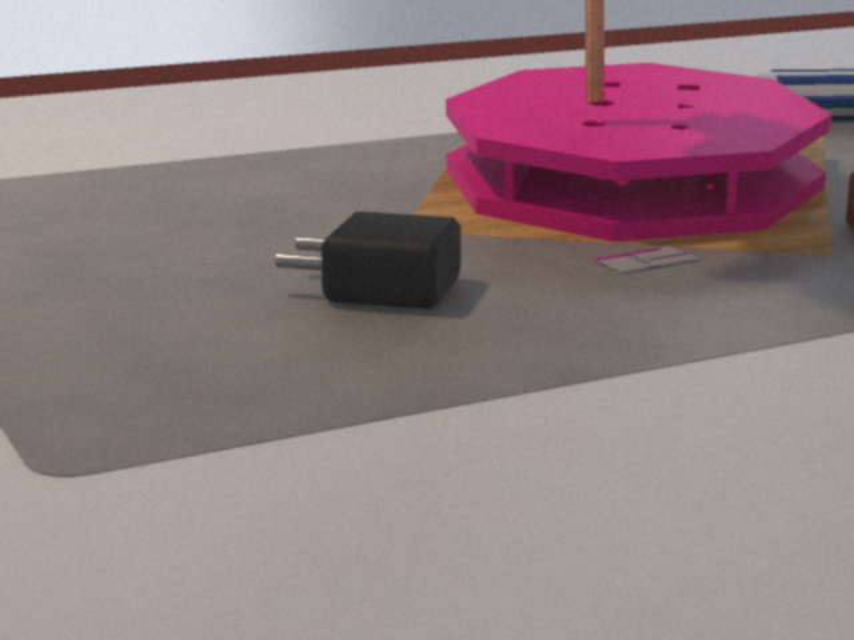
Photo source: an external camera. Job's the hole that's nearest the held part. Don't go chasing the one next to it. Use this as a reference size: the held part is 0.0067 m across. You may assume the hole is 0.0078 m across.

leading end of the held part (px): (594, 102)
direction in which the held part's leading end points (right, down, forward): [0.03, 0.95, 0.31]
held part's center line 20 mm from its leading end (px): (594, 44)
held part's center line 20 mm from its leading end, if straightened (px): (596, 45)
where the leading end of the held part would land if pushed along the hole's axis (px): (594, 122)
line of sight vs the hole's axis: 75°
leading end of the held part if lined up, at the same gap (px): (594, 102)
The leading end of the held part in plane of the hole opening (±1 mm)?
no
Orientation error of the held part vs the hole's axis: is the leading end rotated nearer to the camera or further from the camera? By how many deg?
4° nearer
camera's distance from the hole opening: 55.8 cm
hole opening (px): (593, 123)
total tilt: 5°
